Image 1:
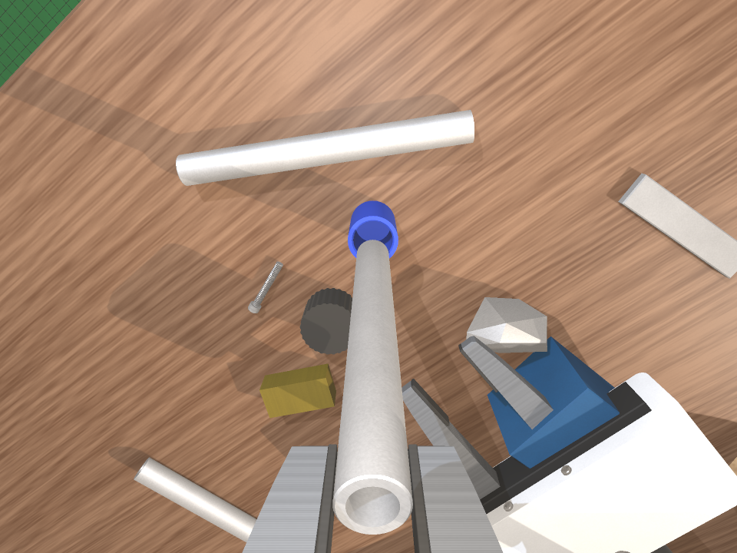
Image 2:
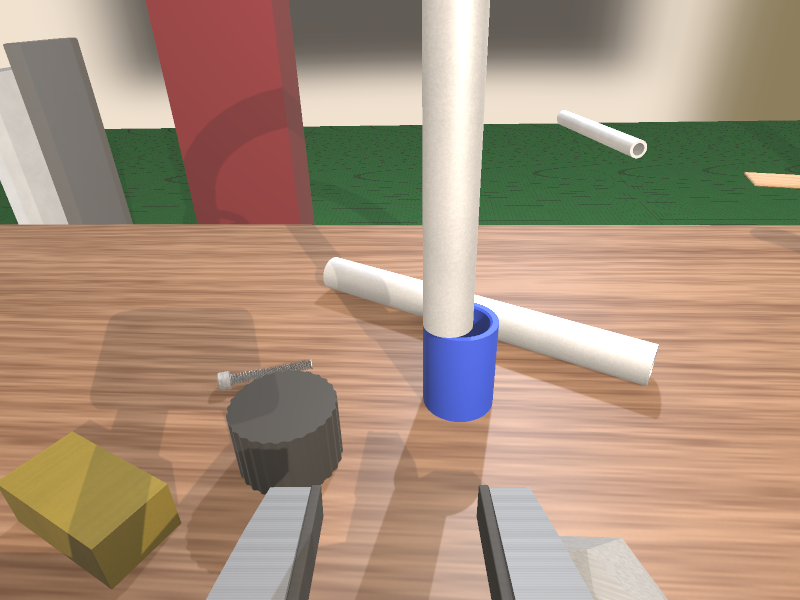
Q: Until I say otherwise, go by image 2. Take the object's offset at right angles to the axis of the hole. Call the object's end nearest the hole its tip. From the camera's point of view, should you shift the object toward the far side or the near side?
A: The far side
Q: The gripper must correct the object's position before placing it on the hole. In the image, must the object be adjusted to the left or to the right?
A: To the right
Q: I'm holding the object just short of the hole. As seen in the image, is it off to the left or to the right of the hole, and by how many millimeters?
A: To the left, 3.7 mm
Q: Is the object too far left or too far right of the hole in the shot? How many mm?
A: Left, 3.7 mm
